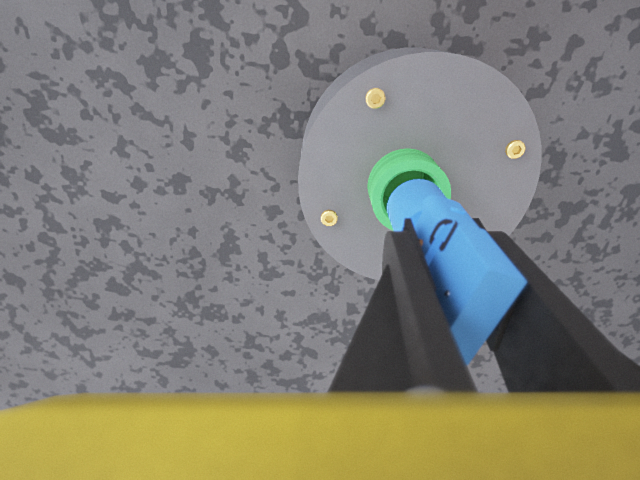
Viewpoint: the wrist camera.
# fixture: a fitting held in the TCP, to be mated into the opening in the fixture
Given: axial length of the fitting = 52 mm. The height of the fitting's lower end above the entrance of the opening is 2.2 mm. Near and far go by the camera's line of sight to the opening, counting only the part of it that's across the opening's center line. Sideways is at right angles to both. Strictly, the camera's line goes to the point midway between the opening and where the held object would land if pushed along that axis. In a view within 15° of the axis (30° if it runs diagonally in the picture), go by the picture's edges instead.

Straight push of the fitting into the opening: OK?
Yes. It's lined up and straight, so guide it straight in.
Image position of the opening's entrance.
[411, 198]
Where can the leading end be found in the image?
[412, 201]
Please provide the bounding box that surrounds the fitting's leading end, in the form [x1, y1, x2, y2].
[391, 181, 434, 220]
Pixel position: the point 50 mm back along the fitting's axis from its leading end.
[472, 312]
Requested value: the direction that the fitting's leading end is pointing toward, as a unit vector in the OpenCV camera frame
[0.00, -0.47, 0.88]
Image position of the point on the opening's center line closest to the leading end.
[412, 201]
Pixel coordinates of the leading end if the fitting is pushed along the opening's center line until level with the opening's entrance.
[411, 198]
